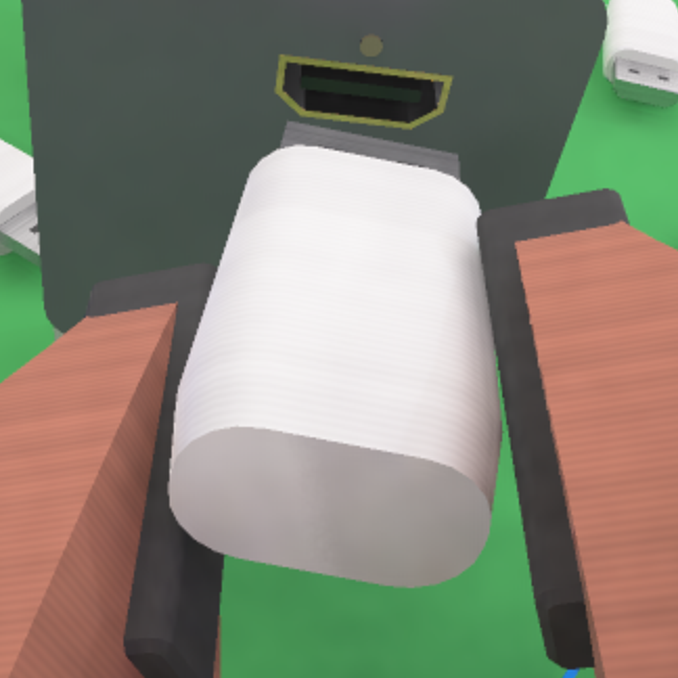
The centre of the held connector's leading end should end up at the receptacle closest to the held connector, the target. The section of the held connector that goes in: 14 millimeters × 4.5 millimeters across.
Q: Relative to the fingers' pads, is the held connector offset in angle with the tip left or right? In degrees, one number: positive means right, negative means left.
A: 2

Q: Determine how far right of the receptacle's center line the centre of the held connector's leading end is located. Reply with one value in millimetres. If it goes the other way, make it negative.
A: 0.4

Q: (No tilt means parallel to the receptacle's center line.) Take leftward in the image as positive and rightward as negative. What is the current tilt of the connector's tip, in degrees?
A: -4°

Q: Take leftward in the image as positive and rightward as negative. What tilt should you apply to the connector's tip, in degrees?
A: 4°

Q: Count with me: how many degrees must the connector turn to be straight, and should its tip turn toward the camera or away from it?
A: 11 degrees, toward the camera.

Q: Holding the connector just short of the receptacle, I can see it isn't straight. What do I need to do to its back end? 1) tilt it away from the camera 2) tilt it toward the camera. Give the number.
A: 1

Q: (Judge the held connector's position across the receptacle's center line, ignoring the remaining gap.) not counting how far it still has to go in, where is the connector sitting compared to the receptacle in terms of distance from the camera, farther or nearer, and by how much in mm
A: nearer, 1.7 mm

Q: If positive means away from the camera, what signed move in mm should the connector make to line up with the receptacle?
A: +1.7 mm
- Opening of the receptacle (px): (361, 94)
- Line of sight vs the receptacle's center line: 34 degrees
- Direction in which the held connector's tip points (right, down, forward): [0.08, -0.52, 0.85]
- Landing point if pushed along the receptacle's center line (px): (364, 78)
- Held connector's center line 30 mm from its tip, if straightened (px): (379, 466)
